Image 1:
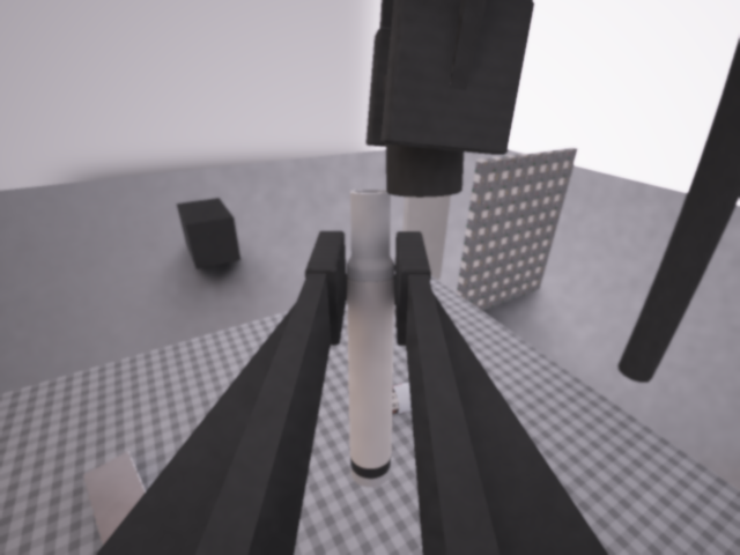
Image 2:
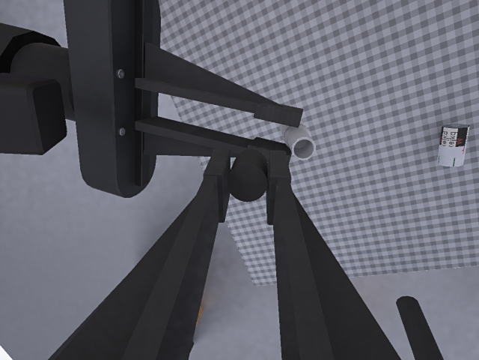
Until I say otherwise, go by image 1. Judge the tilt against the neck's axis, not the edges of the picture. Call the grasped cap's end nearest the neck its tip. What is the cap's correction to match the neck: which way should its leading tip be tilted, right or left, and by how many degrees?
Left, 2 degrees

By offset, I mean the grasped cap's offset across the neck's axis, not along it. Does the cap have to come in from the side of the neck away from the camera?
No

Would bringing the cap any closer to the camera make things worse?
Yes

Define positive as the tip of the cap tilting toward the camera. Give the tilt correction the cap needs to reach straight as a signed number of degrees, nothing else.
3

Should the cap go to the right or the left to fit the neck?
It should go to the left.

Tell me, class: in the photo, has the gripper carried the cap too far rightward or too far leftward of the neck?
It has carried it too far rightward.
